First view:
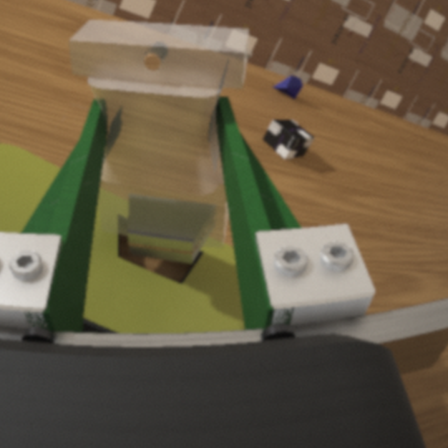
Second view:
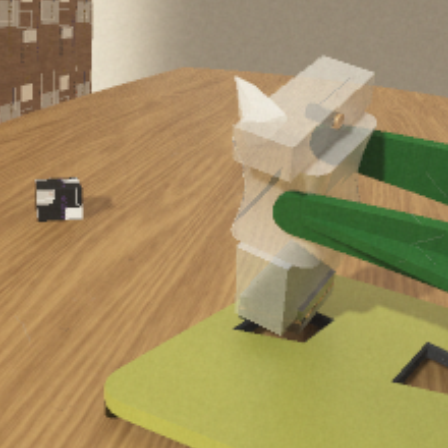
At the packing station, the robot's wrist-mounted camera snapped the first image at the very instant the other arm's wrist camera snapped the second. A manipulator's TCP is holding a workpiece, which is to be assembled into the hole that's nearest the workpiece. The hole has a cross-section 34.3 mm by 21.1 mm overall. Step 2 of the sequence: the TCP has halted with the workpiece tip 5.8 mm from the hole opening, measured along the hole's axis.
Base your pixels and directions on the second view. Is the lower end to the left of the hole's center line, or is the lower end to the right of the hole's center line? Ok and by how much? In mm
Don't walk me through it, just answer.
left, 0.5 mm
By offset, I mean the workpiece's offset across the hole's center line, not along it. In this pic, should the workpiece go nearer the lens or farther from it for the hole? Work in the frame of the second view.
Nearer
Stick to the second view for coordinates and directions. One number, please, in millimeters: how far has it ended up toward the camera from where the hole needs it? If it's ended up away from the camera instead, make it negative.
-2.2 mm
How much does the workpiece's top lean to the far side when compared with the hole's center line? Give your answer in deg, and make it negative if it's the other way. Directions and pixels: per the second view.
-25
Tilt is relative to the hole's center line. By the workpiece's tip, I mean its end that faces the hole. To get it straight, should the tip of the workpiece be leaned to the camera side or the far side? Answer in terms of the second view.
Lean it 25° to the camera side.
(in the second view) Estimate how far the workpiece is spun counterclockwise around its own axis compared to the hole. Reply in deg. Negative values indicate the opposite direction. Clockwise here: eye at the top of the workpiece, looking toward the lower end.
-1
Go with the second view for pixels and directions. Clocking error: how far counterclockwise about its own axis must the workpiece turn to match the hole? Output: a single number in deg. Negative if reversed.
1
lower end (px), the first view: [167, 240]
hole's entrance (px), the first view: [155, 251]
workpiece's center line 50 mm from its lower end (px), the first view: [162, 126]
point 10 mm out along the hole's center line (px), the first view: [166, 232]
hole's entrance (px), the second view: [289, 321]
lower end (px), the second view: [290, 302]
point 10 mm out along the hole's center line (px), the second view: [292, 293]
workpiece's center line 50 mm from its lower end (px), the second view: [301, 184]
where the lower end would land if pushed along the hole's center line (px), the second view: [288, 318]
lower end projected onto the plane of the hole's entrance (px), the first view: [161, 251]
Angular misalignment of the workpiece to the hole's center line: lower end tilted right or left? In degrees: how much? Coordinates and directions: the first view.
right, 21°
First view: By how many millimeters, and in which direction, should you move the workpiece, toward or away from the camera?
1.6 mm toward the camera
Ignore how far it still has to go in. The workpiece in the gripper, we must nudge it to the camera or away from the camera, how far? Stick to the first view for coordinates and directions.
To the camera, 1.6 mm.
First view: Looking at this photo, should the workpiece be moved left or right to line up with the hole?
It should be moved left.
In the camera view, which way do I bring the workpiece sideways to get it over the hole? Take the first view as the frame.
To the left
